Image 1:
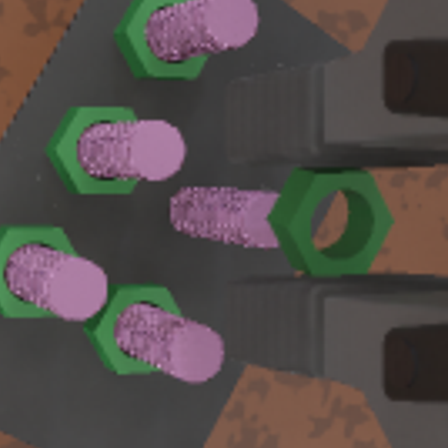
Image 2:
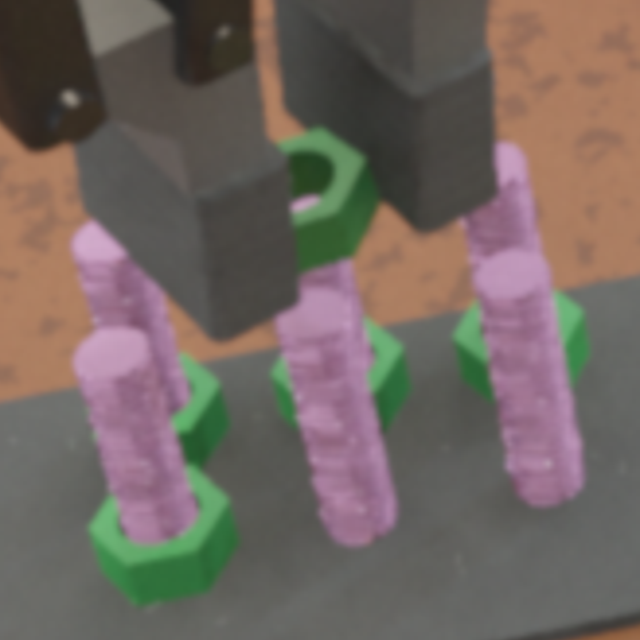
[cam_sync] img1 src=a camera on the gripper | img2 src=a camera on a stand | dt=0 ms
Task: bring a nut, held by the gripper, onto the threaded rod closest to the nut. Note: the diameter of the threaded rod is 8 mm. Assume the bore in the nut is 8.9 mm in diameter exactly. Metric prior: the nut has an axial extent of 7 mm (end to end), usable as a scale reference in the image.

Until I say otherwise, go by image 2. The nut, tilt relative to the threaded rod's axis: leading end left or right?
Right
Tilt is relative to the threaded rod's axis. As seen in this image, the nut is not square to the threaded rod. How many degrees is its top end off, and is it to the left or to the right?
6.0 degrees, to the left
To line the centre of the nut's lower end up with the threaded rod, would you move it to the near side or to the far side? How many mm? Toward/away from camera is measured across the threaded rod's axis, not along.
Far side, 0.8 mm
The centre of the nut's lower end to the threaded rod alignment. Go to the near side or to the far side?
Far side
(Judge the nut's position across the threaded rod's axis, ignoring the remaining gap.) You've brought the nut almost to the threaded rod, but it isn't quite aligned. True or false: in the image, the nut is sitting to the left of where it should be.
False
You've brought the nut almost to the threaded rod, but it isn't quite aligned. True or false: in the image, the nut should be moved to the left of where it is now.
True
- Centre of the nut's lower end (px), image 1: [318, 215]
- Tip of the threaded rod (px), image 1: [269, 220]
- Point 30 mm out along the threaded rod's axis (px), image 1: [379, 234]
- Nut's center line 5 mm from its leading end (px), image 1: [335, 222]
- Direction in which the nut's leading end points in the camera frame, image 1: [-0.47, -0.17, 0.87]
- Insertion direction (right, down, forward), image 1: [-0.48, -0.05, 0.88]
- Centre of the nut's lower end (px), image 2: [311, 228]
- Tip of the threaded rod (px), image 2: [312, 312]
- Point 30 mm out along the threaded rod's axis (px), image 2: [258, 83]
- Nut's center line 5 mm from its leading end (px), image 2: [297, 193]
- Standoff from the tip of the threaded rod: 11.6 mm
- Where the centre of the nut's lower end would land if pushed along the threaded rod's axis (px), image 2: [331, 313]
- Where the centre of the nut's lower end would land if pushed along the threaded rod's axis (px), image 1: [280, 211]
